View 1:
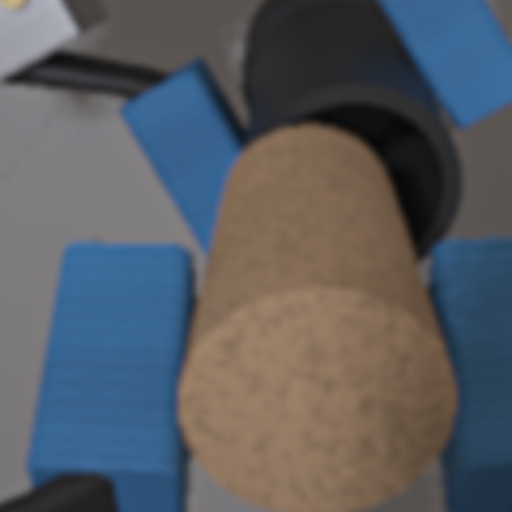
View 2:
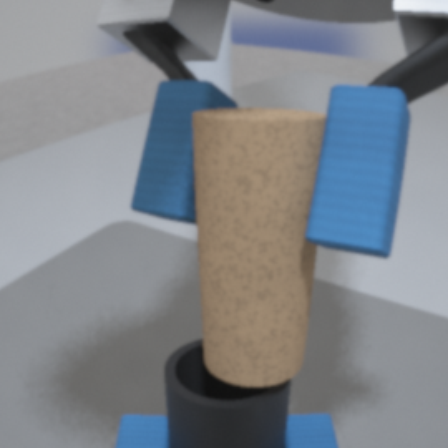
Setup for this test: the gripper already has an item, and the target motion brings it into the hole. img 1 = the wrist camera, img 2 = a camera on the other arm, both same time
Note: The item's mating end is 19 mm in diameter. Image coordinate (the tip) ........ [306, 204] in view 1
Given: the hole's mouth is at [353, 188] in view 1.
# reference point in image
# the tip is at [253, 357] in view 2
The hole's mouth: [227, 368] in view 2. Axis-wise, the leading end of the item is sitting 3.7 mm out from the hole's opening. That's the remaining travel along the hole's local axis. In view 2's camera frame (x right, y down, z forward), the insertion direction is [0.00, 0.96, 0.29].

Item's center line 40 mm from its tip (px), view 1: [317, 394]
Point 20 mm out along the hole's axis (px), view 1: [365, 263]
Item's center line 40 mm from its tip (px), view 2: [259, 127]
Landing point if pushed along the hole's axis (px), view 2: [253, 374]
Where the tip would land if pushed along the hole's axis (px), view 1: [306, 192]
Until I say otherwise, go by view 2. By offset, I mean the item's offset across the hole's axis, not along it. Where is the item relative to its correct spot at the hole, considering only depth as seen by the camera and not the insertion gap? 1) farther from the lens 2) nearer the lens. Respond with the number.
2
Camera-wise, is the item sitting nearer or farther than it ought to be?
nearer
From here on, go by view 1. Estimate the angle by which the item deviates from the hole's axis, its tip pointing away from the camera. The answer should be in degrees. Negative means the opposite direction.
0
